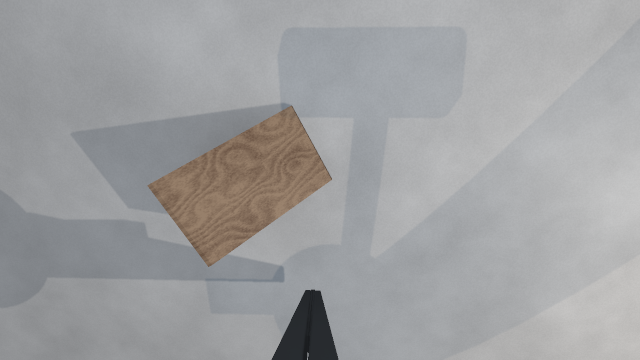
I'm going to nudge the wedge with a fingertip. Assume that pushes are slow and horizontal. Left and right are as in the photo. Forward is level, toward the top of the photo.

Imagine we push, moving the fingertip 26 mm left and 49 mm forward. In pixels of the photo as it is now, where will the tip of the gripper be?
[258, 213]

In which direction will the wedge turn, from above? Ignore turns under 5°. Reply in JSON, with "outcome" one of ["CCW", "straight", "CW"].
{"outcome": "straight"}
